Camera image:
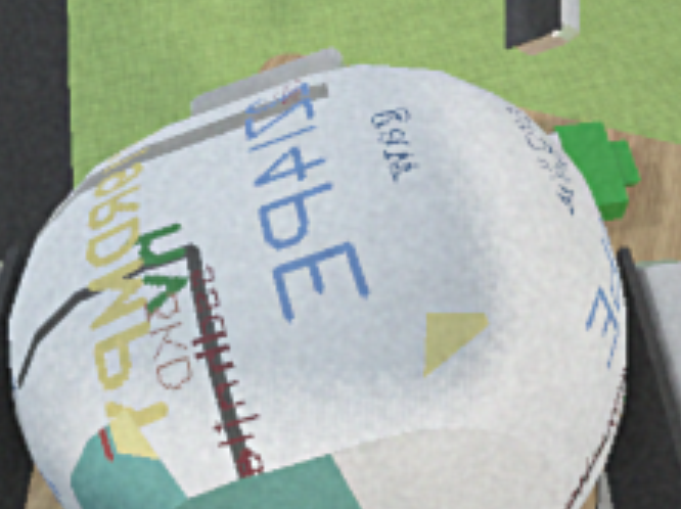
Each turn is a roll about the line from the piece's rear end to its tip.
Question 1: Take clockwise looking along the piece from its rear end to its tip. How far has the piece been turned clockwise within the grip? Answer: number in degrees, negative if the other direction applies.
-19
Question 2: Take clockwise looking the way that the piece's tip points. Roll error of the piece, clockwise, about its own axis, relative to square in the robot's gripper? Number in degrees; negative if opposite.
-19
